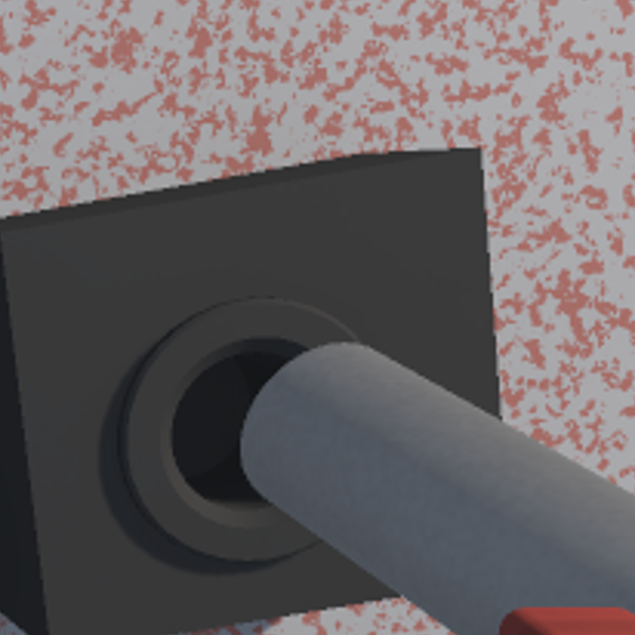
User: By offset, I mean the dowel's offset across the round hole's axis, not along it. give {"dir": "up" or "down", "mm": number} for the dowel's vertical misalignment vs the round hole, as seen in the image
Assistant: {"dir": "up", "mm": 2.0}
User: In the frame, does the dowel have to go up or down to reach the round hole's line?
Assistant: It has to go down in the frame.
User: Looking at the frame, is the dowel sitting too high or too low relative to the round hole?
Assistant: Too high
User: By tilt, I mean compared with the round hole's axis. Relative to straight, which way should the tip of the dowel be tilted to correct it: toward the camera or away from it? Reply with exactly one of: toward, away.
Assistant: away
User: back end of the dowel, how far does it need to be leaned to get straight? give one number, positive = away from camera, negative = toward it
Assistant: -17°
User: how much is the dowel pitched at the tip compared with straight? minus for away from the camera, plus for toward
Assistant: +17°
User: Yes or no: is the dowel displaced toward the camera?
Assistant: Yes
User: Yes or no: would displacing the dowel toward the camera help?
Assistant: No
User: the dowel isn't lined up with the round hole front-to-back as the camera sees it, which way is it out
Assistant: forward, toward the camera
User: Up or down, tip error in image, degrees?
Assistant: Up 11°
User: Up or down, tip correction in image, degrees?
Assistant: Down 11°
